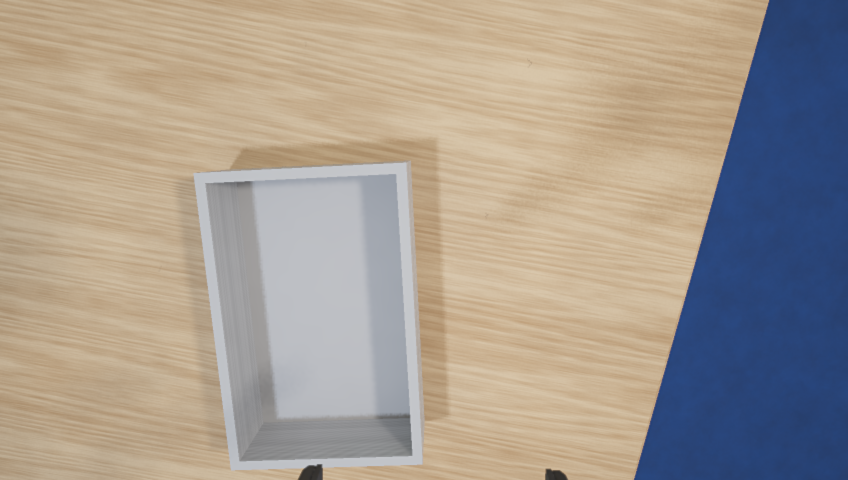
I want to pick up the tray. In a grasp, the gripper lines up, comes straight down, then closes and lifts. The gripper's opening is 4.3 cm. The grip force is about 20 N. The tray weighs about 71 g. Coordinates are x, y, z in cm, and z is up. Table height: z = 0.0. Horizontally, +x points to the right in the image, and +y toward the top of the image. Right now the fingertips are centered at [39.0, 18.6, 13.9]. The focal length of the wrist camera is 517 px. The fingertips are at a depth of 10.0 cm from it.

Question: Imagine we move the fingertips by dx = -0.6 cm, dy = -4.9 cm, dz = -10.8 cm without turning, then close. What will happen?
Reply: It's held firmly, and lifts cleanly.

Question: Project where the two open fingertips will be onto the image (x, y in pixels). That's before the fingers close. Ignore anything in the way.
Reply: [368, 419] and [471, 421]

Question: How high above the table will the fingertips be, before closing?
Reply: 3.1 cm
